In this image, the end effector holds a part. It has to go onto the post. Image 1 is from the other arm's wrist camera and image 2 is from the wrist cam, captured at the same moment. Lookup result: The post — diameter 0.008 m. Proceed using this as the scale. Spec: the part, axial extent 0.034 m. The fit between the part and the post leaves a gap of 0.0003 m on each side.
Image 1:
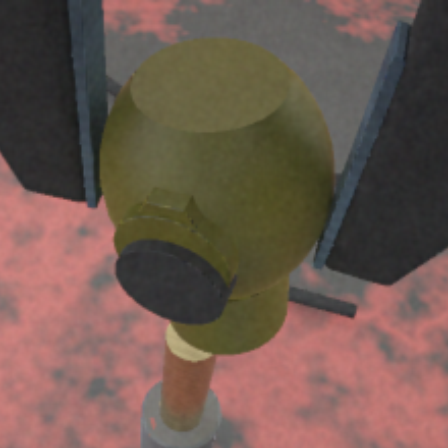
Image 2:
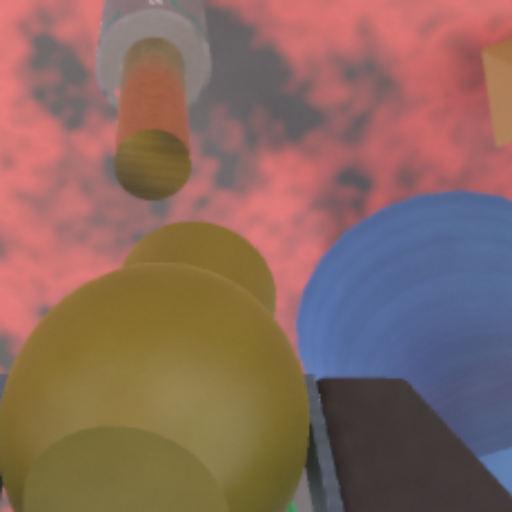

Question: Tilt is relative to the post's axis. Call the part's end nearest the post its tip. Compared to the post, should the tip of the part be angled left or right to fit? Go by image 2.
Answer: Left.
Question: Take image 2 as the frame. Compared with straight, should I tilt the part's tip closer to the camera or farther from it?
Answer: Closer to the camera.
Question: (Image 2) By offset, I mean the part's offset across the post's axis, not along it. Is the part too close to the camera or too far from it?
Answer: Too far
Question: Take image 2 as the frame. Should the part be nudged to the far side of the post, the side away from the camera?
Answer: No
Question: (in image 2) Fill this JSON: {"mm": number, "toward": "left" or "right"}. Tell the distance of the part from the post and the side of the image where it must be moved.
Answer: {"mm": 3.9, "toward": "left"}
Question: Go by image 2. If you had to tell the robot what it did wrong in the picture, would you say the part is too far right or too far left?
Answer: I'd say it's too far right.
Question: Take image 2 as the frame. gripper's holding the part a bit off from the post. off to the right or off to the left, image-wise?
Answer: to the right
